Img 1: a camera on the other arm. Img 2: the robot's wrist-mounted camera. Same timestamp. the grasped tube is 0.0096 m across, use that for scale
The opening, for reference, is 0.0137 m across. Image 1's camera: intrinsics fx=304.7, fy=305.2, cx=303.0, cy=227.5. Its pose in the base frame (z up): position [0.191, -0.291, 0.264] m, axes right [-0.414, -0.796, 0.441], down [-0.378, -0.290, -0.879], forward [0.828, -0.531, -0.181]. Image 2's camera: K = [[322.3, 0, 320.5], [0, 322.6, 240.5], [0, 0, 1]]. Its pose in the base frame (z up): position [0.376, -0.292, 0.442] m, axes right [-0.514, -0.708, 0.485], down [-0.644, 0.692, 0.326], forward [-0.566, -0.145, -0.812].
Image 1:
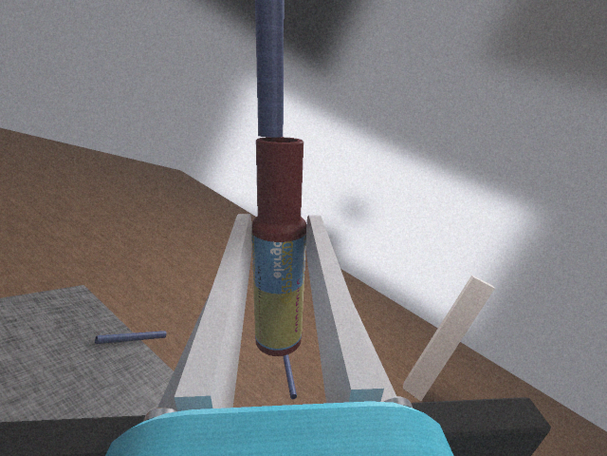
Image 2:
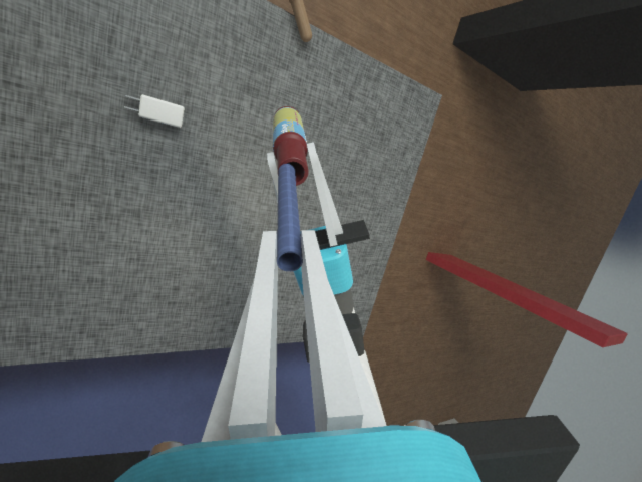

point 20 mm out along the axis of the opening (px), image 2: (294, 188)
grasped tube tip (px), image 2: (286, 171)
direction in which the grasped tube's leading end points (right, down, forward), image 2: [-0.10, -0.56, 0.82]
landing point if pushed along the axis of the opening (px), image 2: (286, 170)
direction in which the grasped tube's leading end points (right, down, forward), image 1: [-0.03, 0.94, 0.35]
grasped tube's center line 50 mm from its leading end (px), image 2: (288, 214)
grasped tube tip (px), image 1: (270, 136)

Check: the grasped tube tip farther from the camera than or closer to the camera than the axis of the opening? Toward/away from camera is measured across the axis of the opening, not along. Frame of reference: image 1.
farther

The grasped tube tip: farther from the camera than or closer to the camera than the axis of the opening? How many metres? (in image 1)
farther, 0.002 m
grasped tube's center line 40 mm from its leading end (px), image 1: (269, 12)

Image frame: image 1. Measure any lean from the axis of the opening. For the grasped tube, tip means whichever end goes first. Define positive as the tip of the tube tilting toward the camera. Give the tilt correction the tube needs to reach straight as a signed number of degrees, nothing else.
-3

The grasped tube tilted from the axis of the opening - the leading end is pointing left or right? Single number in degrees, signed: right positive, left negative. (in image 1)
0

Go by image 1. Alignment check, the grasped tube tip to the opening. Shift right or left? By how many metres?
right, 0.003 m

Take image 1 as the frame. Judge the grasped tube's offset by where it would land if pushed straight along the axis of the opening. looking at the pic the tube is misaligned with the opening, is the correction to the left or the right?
to the right
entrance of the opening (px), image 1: (279, 139)
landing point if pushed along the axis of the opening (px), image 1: (270, 138)
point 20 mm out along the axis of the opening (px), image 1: (280, 81)
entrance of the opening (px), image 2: (293, 172)
